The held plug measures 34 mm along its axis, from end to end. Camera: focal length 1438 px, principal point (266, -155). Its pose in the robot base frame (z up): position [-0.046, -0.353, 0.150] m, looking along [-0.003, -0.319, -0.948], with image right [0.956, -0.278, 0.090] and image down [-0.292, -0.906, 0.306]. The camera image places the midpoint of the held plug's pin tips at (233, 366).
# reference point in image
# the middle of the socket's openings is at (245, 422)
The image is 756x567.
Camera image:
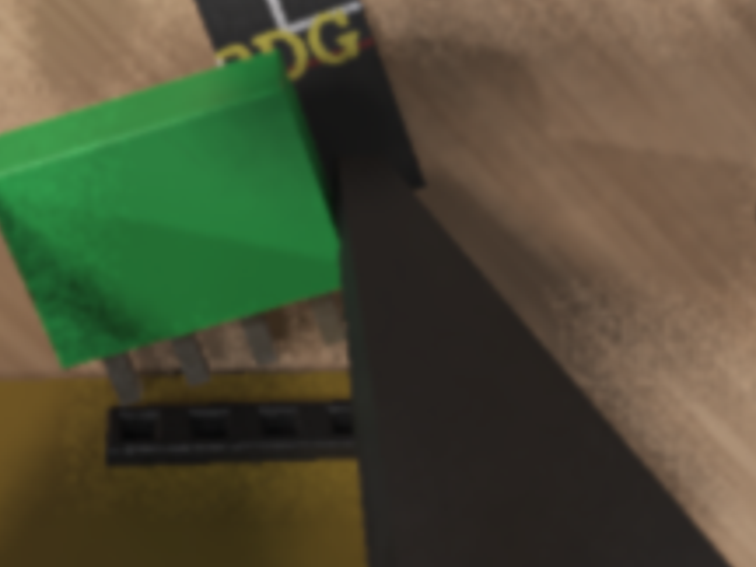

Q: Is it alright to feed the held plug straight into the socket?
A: No. Tilt the held plug's back end 20.0° right and 2.4° farther from the camera, pivoting on its leading end. Turn it 3.3° counterclockwise, as seen from its back end. Shift the held plug 1.6 mm right. Then slide it straight in.
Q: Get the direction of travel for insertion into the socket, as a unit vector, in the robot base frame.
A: [-0.32, -0.95, 0.00]
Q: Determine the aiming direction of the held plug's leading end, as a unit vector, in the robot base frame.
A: [0.03, -1.00, 0.00]
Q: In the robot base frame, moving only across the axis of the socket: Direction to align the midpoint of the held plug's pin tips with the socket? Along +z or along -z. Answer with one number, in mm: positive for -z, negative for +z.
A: 0.1
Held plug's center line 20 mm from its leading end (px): (175, 222)
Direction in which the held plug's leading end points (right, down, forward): [0.31, 0.90, 0.32]
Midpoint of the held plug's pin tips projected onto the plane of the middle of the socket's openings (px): (231, 423)
